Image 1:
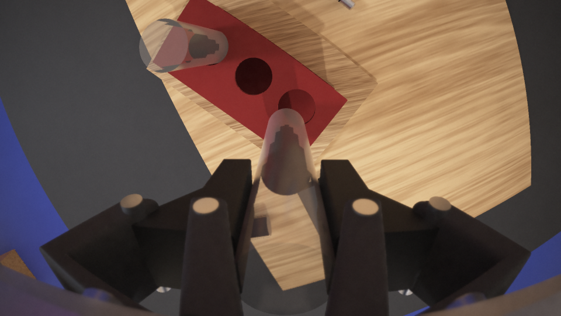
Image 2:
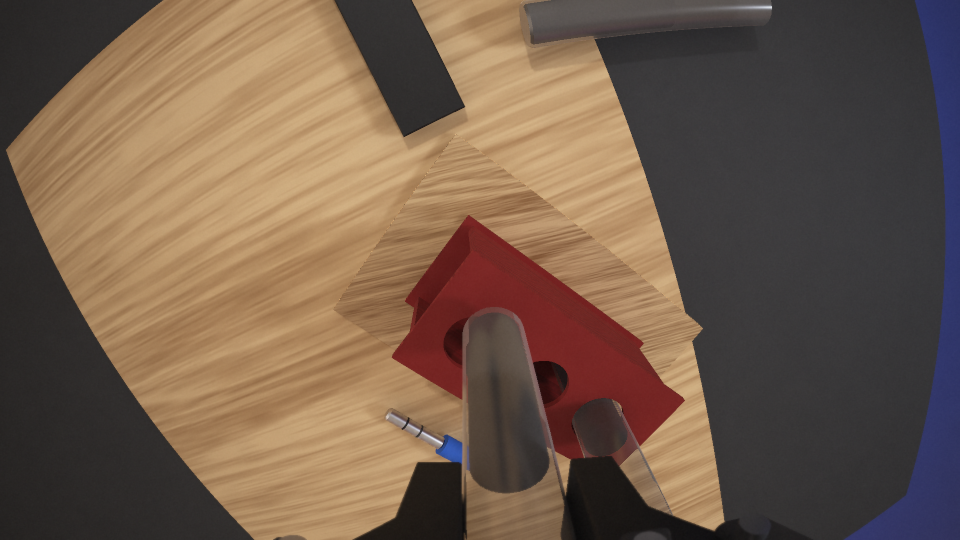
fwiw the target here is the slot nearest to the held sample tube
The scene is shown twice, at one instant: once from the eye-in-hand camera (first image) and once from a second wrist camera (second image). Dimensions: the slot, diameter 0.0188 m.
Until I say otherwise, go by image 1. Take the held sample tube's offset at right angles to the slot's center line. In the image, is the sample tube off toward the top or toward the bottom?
Bottom
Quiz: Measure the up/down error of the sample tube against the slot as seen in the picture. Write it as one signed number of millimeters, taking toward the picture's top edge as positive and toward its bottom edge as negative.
-7.4 mm
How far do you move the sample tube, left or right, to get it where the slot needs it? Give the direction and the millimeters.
5.0 mm right
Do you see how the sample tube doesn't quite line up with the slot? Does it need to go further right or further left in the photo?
It needs to go further right.
